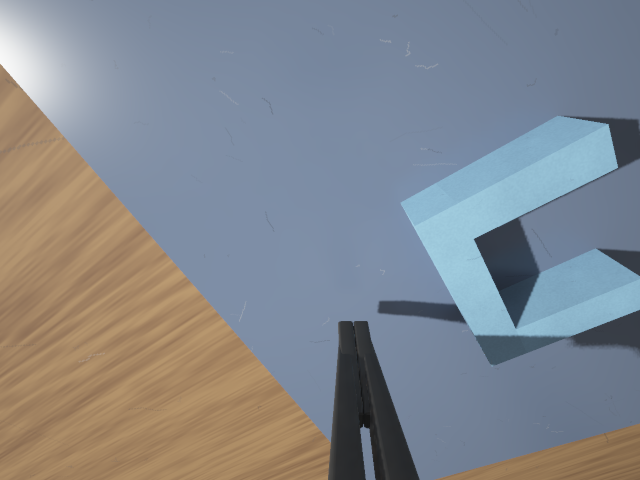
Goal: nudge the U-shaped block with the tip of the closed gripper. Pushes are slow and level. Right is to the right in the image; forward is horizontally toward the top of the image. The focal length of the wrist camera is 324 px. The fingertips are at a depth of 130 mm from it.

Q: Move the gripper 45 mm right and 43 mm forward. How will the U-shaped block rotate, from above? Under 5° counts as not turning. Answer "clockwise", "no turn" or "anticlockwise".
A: clockwise
